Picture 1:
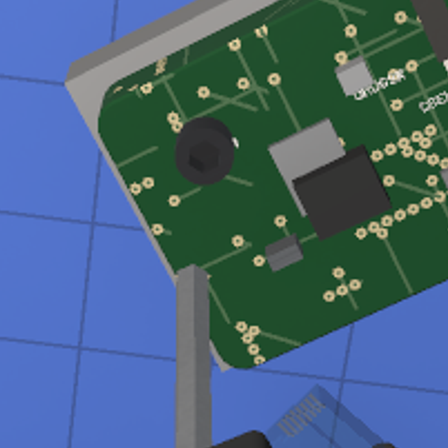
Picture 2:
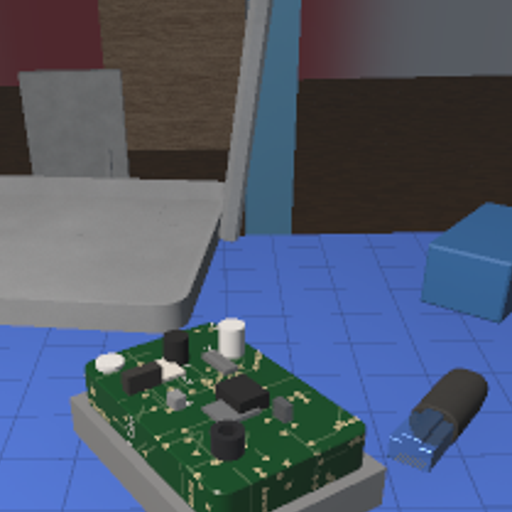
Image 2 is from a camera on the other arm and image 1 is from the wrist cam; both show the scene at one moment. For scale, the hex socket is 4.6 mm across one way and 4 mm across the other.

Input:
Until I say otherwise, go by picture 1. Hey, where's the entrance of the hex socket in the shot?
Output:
(204, 156)
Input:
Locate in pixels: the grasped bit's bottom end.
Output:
(192, 278)
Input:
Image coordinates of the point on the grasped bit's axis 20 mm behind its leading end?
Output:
(193, 376)
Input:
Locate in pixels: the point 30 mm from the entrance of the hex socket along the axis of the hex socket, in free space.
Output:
(201, 233)
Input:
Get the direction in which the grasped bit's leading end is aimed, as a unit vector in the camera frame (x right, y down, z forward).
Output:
[0.00, -0.56, 0.83]
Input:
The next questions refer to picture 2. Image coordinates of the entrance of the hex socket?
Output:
(227, 430)
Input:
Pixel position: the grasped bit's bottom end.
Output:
(228, 239)
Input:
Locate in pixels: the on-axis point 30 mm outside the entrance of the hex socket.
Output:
(226, 305)
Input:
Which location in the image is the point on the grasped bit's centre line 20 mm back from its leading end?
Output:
(244, 126)
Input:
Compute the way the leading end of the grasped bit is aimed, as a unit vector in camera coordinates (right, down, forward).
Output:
[-0.12, 0.84, 0.53]
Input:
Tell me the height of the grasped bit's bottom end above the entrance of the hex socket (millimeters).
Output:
43.9
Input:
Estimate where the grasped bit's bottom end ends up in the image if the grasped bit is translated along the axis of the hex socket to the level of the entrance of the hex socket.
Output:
(229, 431)
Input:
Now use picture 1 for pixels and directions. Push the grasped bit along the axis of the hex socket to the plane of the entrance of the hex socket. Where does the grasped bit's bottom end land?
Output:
(198, 159)
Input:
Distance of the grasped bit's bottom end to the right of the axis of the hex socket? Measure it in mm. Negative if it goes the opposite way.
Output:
-0.7
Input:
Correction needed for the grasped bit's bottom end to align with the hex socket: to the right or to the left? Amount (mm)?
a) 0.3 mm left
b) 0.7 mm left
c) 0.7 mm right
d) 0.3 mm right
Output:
c
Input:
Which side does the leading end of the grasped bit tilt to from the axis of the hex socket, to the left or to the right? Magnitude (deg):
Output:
2° left
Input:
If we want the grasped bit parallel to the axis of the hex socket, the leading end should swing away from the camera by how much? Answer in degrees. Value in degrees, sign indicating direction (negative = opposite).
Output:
8
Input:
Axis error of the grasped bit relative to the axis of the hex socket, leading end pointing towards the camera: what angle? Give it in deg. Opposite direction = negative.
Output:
8
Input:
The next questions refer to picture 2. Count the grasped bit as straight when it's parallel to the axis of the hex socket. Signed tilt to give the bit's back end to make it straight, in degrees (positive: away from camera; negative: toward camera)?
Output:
-2°
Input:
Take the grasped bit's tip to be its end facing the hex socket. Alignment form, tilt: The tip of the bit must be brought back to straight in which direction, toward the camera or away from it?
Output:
The tip must be brought back 2° away from the camera.
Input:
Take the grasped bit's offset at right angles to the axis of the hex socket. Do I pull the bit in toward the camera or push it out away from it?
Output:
Push it out away from the camera, 0.7 mm.
